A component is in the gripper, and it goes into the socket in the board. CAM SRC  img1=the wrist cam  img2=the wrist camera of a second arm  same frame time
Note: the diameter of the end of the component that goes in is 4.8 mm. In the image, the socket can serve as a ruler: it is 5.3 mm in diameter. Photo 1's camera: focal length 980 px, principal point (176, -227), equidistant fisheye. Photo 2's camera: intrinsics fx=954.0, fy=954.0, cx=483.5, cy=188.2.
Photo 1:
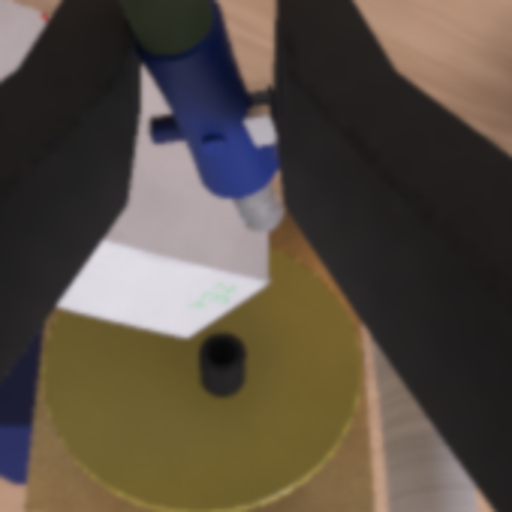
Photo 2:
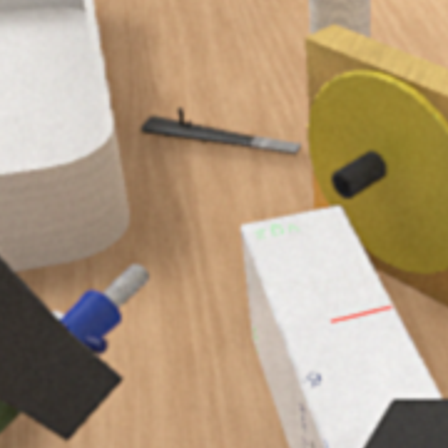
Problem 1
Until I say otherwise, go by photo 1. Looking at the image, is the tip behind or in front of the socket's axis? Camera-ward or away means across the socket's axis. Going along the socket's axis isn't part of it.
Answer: In front

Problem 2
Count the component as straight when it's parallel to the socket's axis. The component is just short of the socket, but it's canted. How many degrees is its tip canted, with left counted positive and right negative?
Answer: -15°

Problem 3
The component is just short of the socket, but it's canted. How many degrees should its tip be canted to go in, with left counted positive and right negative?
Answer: +15°

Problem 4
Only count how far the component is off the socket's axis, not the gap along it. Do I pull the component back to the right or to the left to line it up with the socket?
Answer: left
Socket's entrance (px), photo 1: (222, 352)
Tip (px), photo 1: (263, 216)
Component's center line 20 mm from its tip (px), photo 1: (218, 120)
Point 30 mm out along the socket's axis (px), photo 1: (221, 275)
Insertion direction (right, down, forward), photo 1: [0.04, 0.83, 0.56]
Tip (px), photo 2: (140, 273)
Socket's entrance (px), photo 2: (341, 185)
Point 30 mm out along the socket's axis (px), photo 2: (249, 243)
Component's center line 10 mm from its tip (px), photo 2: (108, 303)
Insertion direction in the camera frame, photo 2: [0.59, -0.43, 0.69]
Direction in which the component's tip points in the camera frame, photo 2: [0.37, -0.53, 0.76]
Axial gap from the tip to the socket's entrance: 5.5 cm
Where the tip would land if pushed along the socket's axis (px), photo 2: (326, 163)
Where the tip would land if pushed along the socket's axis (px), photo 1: (253, 375)
